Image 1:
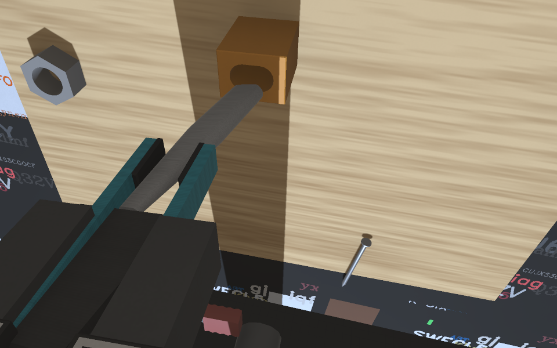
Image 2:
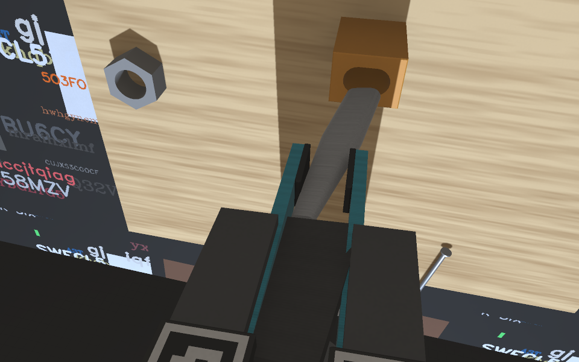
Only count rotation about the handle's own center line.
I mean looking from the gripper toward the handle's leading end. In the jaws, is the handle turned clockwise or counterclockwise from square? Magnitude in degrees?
Counterclockwise, 8 degrees
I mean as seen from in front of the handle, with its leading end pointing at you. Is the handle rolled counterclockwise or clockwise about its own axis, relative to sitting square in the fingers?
Clockwise
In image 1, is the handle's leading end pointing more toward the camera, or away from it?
Away
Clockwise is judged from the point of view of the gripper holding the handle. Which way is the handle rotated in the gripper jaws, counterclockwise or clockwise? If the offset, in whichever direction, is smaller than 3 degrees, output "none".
Counterclockwise
